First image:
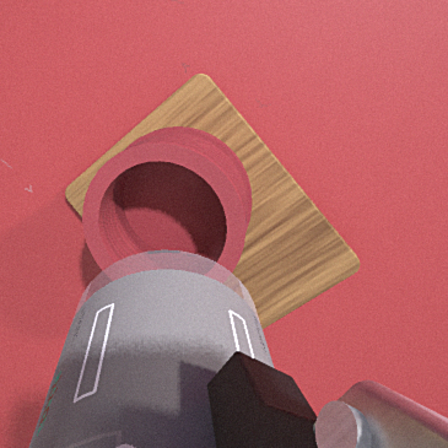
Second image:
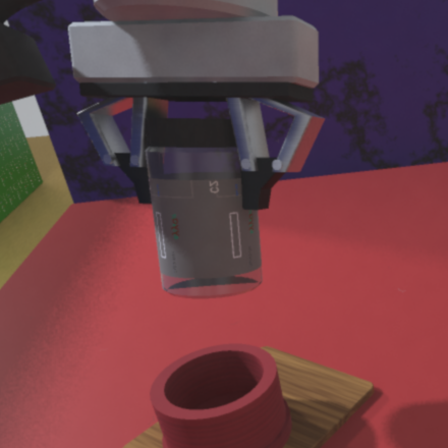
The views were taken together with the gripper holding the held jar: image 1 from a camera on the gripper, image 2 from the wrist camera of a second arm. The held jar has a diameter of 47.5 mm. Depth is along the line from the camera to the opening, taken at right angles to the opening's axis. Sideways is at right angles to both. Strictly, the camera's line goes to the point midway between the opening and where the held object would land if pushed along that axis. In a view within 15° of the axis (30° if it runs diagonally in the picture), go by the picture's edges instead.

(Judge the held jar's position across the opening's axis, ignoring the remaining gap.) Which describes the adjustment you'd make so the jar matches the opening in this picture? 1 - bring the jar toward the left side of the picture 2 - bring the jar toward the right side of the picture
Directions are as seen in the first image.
1
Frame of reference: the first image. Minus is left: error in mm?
15.3 mm
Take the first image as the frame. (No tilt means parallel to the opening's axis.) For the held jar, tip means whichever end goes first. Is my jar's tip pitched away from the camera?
No.
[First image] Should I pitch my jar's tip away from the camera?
Yes.
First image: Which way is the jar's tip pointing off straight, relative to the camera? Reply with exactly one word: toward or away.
toward
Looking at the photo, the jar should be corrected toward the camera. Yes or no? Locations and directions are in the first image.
Yes
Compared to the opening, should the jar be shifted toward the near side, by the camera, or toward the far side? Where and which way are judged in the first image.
Toward the near side, 3.9 mm.
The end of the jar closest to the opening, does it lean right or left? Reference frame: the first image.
It leans left.
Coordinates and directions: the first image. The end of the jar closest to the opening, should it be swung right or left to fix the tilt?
It should be swung right.
